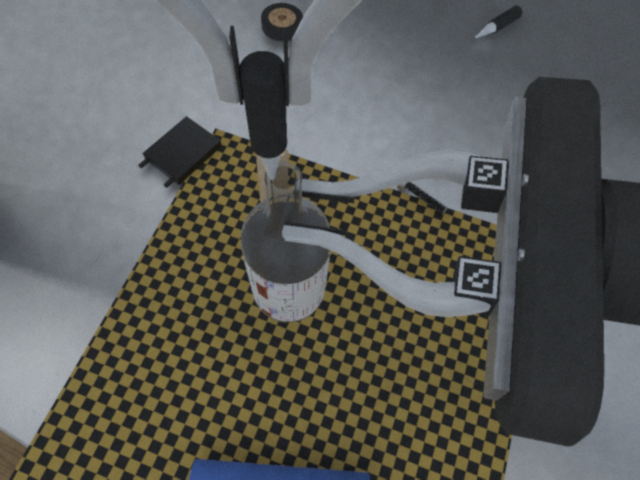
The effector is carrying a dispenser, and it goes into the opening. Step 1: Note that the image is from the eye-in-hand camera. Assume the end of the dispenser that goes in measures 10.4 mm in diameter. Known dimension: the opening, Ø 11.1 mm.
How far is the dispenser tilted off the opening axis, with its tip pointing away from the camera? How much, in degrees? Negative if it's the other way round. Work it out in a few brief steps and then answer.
If it were straight, the dispenser would be seen about 31° from end-on
It's seen about 31° from end-on
Its tail end leans 31 - 31 = 0°
Answer: 0
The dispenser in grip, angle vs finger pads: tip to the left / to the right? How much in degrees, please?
0°
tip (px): [272, 178]
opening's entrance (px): [283, 177]
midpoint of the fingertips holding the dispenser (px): [264, 100]
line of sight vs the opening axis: 31°
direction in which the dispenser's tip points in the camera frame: [-0.04, 0.40, 0.91]
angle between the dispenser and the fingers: 1°
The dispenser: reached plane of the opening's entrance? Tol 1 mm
yes
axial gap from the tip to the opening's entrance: 0.2 mm
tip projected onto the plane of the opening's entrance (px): [272, 178]
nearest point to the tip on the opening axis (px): [283, 177]
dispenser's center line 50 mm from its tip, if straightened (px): [265, 100]
